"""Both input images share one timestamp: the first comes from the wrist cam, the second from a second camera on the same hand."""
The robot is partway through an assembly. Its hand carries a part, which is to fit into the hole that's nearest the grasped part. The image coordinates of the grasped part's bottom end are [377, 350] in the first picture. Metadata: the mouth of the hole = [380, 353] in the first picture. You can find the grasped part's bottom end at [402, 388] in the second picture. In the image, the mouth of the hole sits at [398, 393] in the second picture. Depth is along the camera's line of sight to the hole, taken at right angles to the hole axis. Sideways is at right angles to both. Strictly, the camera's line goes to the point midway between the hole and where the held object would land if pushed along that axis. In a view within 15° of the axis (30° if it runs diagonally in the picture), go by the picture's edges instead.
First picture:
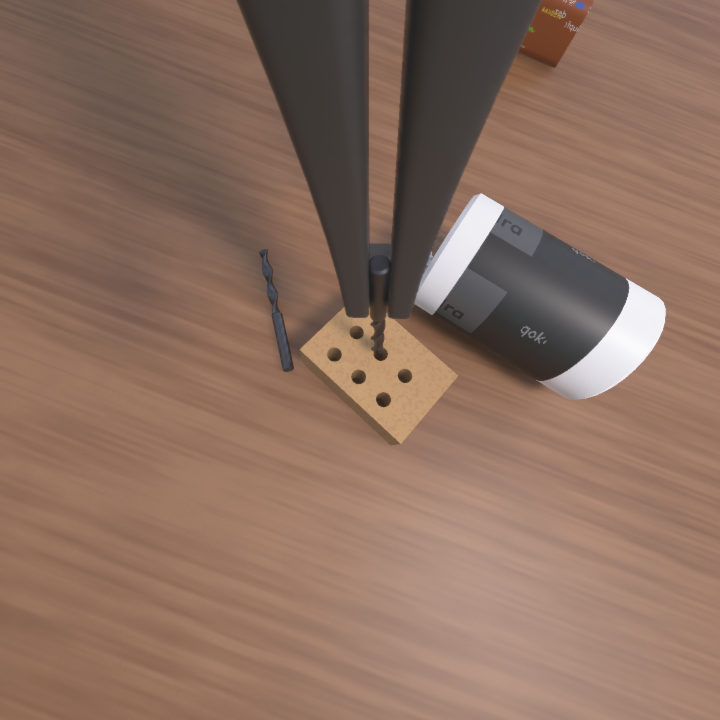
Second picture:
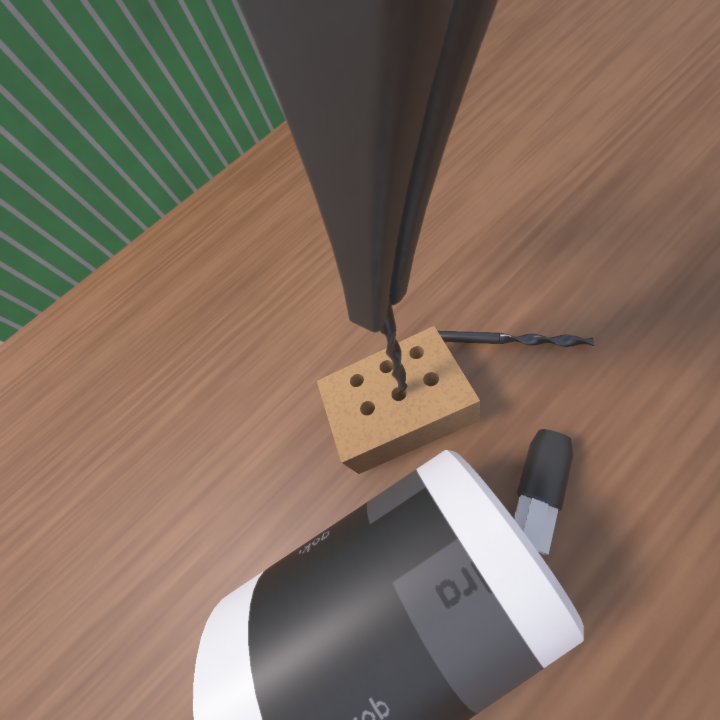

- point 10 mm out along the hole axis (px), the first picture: [384, 346]
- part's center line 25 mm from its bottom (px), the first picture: [377, 328]
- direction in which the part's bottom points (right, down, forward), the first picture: [0.04, 0.28, 0.96]
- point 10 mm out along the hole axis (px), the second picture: [393, 383]
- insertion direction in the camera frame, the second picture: [0.30, 0.48, 0.83]
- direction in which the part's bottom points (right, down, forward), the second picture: [0.22, 0.58, 0.78]
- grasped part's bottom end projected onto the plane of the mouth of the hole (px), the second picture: [403, 390]
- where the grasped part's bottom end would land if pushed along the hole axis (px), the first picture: [376, 351]
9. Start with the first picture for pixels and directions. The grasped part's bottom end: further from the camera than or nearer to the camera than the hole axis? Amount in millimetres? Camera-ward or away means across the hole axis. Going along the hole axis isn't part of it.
0.1 mm further
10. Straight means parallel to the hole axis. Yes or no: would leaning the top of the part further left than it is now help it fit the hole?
no
